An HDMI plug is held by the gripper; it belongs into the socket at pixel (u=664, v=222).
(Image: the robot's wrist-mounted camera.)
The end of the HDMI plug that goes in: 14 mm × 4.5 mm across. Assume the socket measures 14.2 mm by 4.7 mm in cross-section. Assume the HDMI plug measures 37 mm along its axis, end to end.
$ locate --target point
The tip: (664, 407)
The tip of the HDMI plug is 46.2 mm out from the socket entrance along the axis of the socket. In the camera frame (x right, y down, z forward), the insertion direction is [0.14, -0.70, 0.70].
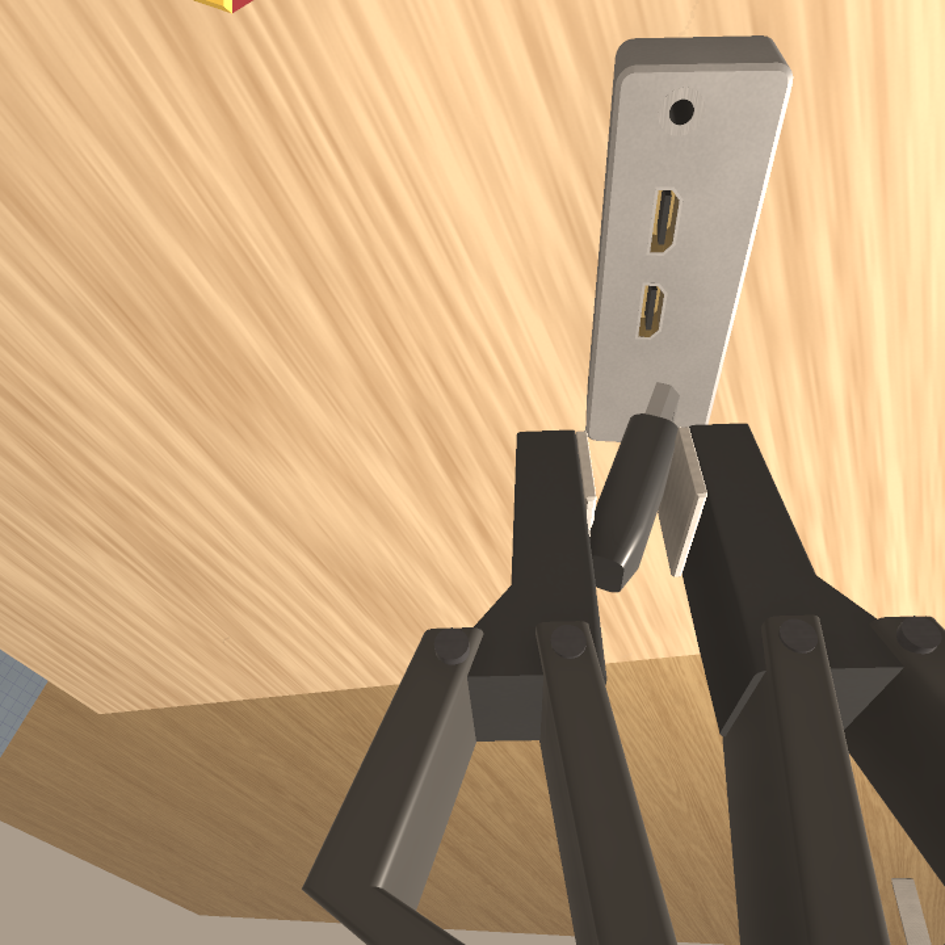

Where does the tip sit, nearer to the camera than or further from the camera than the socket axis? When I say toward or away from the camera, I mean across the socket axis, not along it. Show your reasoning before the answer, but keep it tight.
Tip at (664, 407), socket at (664, 222)
Gap along the axis ≈ 46.2 mm
Pushed straight in, it lands at (654, 284)
Its miss has a component of 58.9 px further from the camera
Scale that way ≈ 4.04 px/mm
Offset = 58.9 / 4.04 = 14.6 mm
=> Further

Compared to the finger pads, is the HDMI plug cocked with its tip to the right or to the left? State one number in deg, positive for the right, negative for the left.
24

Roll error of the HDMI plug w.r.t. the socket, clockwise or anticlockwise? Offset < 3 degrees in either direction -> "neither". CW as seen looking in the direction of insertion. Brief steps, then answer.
Across its tip, its midline runs from (653, 404) to (676, 410)
Matched to the socket, that would run from (653, 404) to (676, 410)
So it's rolled about 0°
=> neither

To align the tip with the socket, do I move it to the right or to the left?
Right

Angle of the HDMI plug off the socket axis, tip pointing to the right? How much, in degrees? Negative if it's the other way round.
19

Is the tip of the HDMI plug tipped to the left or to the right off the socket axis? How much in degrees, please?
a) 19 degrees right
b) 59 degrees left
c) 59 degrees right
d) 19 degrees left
a

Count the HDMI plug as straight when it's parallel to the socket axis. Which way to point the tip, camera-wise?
Away from the camera.

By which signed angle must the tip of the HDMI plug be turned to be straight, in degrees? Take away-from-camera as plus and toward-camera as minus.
+10°
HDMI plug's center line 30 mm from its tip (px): (616, 540)
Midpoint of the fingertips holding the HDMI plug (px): (624, 473)
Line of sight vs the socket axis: 25 degrees
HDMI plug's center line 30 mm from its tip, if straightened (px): (674, 526)
